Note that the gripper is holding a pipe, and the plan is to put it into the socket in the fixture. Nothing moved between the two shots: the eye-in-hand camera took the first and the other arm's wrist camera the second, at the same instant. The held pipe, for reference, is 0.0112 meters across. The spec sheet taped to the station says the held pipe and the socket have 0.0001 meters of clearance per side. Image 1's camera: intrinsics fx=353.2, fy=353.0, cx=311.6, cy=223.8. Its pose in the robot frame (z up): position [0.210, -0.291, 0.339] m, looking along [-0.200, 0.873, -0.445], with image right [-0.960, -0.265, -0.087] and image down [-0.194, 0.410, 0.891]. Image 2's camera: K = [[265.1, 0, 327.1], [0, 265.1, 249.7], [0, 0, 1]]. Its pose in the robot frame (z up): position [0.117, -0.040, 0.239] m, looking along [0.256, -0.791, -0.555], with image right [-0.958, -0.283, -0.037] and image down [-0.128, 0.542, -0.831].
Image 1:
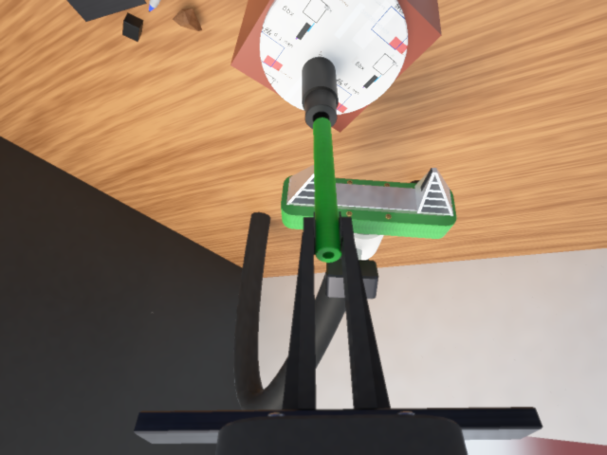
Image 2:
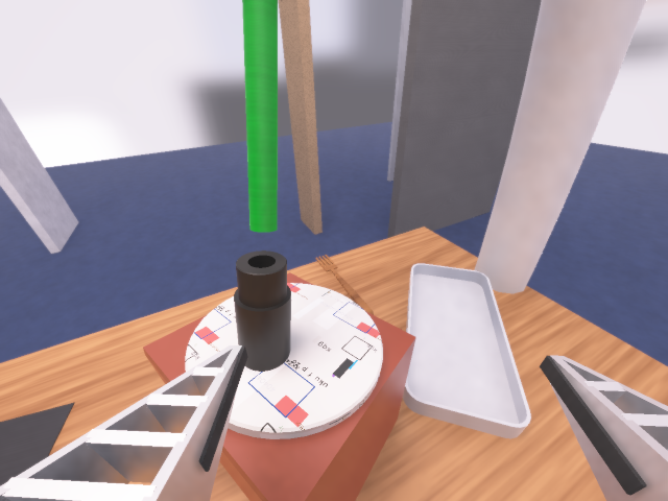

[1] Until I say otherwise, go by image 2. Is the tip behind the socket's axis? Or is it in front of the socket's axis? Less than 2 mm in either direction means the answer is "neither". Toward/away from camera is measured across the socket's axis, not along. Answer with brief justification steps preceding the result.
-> Image 2: tip at (263, 228), socket at (261, 261)
Image 1: tip at (322, 125), socket at (321, 118)
Let g be the gap along the axis, d the offset away from image 2's camera, and s the offset to the right in image 2
s ≈ 1.2 mm
In image 2 it looks 13.6 mm out along the axis: 0.88 g + 0.47 d = 13.6
In image 1 it looks 4.4 mm out along the axis: 0.63 g - 0.77 d - 0.14 s = 4.4
Solving: g = 13.0 mm, d = 4.7 mm
Final answer: behind
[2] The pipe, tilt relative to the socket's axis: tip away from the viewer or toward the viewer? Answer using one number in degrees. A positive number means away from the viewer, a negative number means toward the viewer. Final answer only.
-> -7
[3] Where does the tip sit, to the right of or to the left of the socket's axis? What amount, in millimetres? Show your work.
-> Tip at (263, 228), socket at (261, 261)
Gap along the axis ≈ 12.9 mm
Pushed straight in, it lands at (264, 256)
Its miss has a component of 2.9 px to the right
Scale that way ≈ 2.38 px/mm
Offset = 2.9 / 2.38 = 1.2 mm
Final answer: 1.2 mm right
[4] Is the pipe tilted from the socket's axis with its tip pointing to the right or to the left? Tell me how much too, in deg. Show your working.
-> Tip at (263, 228)
50 mm back along its center line: (261, 93)
If it were straight, that would be at (259, 91)
The difference has a component of 2.7 px to the right
At about 2.97 px/mm, that's 2.7 / 2.97 = 0.9 mm
Its tail end leans asin(0.9 / 50) = 1° that way, so its tip points to the left
Final answer: 1° left
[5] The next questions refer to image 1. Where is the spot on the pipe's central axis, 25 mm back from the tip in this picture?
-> (323, 149)
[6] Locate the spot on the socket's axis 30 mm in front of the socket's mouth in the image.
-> (322, 150)
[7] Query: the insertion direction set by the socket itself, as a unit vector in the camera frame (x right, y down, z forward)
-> [-0.02, -0.82, 0.57]
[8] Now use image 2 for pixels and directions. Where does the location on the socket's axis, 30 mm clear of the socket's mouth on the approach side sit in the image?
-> (259, 191)
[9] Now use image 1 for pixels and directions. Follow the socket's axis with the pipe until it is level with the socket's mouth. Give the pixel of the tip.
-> (321, 112)
